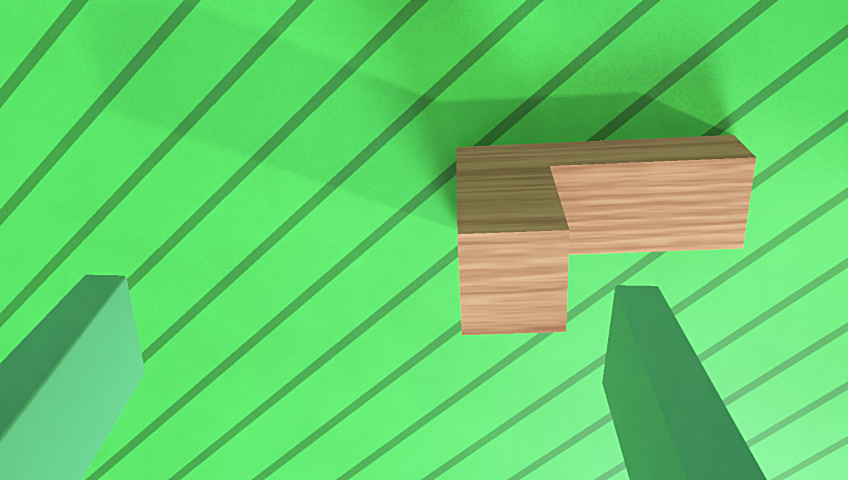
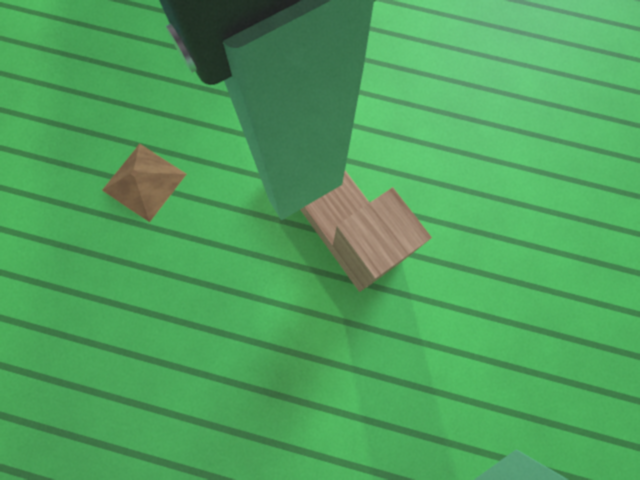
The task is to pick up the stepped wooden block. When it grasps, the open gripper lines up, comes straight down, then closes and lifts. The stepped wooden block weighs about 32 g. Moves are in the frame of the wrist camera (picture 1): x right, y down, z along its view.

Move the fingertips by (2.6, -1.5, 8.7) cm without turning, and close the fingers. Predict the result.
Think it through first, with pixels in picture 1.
Open fingertips: (369, 226) and (626, 230)
Their height above the table: 2.5 cm
Way in: clear.
The fingers overlap it by 2.8 cm from their tips.
Width at the pads: 2.3 cm
Once gripped, the pads press on it head-on.
Weight: about 32 g
Center of mass: (563, 215), 1.5 cm horizontally from the middle of where it's gripped
The pads can hold that.
Answer: It's held firmly, and lifts cleanly.
